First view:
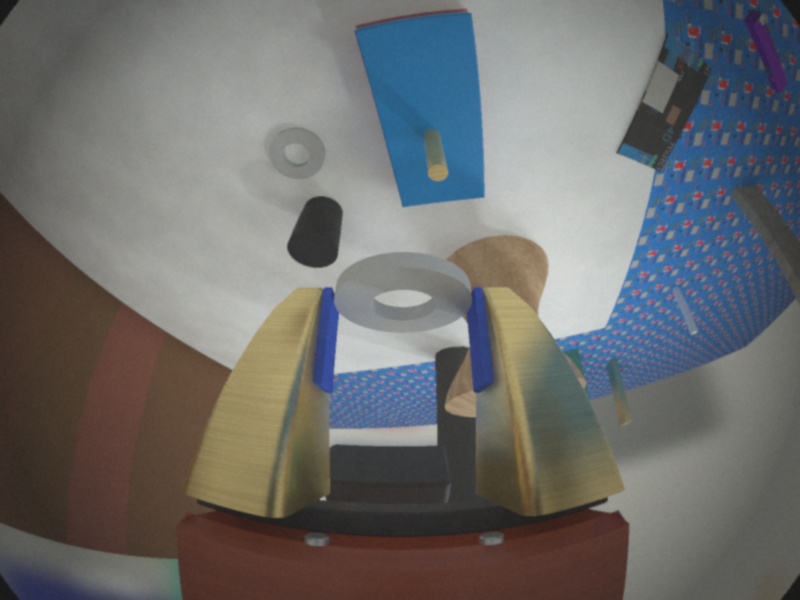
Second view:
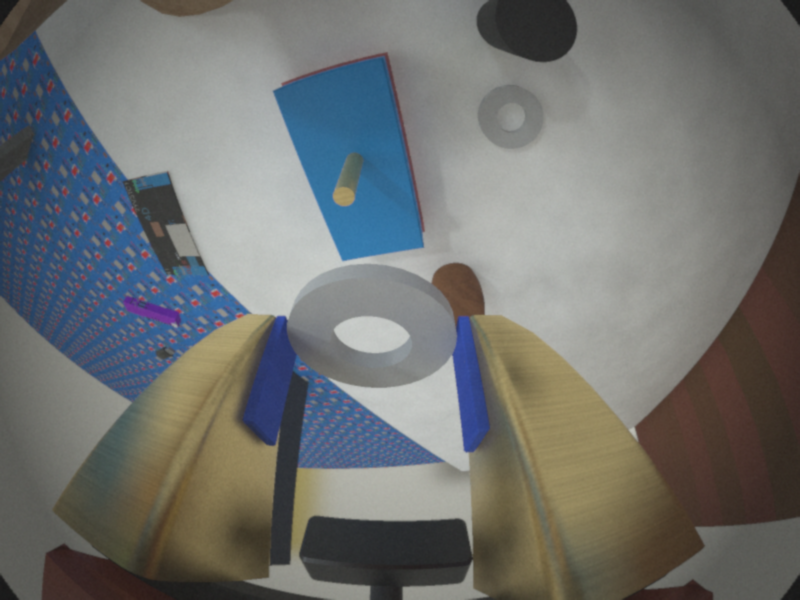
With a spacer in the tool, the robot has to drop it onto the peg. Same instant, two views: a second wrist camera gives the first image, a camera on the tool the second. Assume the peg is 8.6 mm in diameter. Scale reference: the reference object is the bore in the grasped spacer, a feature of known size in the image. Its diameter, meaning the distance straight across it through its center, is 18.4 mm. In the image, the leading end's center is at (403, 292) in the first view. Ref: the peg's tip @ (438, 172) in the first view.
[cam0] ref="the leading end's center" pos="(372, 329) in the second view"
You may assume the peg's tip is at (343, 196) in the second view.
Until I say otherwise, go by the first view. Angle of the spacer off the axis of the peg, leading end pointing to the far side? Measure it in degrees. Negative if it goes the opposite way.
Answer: -6
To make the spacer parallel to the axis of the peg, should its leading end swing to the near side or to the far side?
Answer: Far side
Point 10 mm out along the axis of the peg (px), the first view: (440, 185)
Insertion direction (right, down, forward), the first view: [0.01, -0.83, 0.56]
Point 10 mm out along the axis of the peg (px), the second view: (340, 209)
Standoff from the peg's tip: 63.3 mm
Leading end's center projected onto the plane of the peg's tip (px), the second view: (381, 195)
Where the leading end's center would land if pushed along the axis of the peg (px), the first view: (403, 172)
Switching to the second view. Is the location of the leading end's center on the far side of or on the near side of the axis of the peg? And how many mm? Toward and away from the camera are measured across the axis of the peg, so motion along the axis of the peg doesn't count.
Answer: 3.6 mm to the near side
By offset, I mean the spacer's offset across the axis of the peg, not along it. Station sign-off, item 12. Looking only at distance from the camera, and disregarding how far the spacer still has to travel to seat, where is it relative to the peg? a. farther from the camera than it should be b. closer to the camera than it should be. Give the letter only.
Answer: b
